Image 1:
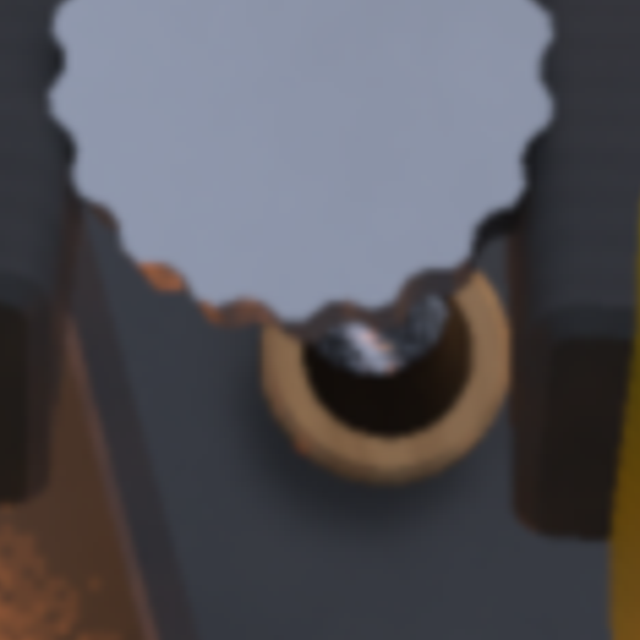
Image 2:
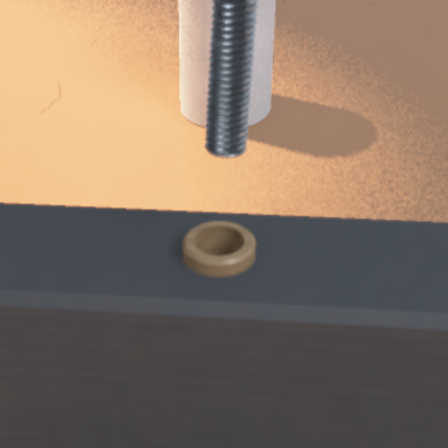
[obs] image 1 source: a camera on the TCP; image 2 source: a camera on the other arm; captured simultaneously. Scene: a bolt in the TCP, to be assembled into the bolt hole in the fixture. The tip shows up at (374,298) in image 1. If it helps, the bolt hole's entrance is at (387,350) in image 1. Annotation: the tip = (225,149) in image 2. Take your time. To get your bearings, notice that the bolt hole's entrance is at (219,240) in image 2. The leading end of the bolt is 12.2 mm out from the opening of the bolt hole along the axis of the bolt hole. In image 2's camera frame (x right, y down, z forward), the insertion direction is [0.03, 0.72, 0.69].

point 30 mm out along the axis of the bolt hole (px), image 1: (453,220)
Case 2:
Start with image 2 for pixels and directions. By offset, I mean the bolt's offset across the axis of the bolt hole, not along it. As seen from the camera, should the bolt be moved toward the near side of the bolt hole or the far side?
near
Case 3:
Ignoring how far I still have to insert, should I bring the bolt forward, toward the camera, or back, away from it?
I should bring it forward.
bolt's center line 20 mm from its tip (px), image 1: (341,194)
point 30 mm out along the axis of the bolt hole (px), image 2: (222,7)
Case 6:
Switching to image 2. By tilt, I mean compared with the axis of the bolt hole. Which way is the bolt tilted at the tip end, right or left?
Left
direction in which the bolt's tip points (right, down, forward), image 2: [-0.02, 0.78, 0.62]
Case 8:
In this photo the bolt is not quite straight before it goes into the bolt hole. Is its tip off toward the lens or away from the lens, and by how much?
Toward the lens, 6°
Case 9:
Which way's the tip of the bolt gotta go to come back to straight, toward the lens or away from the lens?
Away
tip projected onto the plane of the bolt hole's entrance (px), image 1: (353,345)
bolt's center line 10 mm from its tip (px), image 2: (230,67)
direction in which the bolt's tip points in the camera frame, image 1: [0.08, 0.31, 0.95]
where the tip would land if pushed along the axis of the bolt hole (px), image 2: (224,235)
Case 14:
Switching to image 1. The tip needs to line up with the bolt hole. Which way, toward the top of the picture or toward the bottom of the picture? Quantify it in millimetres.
0 mm
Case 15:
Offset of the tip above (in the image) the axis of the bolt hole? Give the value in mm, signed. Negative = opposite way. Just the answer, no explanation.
0
